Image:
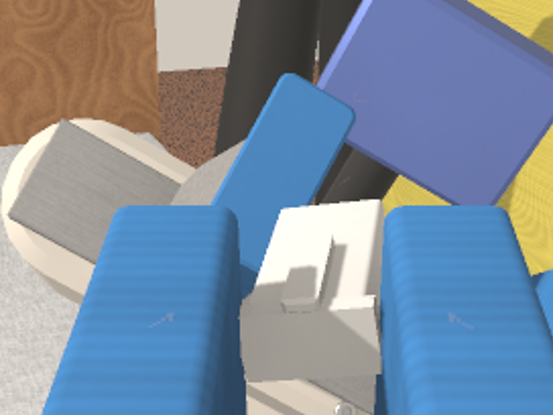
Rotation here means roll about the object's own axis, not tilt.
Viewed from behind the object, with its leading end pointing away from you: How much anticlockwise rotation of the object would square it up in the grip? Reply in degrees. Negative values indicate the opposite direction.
-10

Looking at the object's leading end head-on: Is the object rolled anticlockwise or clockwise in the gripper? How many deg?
10° clockwise

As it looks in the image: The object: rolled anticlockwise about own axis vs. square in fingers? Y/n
Yes

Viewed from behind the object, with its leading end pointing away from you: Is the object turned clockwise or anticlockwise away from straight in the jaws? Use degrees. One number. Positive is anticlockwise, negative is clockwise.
10
